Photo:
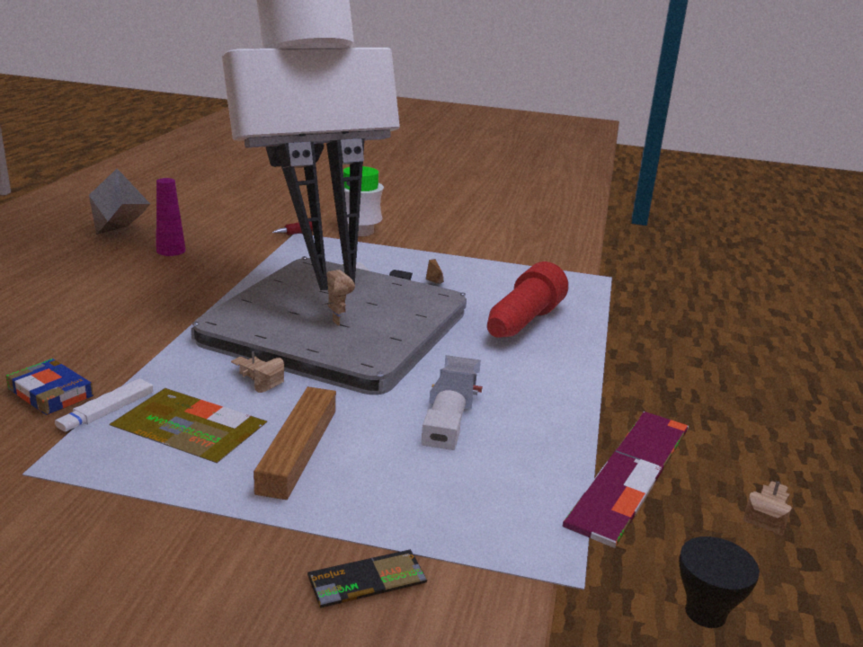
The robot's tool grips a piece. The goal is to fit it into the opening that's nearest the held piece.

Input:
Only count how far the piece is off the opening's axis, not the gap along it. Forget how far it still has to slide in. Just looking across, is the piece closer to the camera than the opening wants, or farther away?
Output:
farther away
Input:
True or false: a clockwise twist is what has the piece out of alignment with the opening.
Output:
True
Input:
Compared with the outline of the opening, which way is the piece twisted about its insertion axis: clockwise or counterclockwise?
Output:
It's twisted clockwise.
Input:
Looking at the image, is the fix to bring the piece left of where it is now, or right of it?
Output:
The fix is to bring it right.
